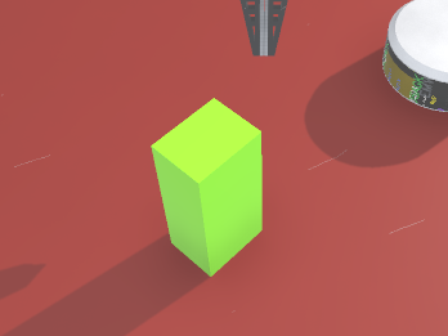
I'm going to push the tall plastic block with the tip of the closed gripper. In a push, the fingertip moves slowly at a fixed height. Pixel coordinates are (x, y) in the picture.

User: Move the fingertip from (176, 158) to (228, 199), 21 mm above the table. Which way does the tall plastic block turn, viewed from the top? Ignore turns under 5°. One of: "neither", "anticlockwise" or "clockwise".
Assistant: clockwise
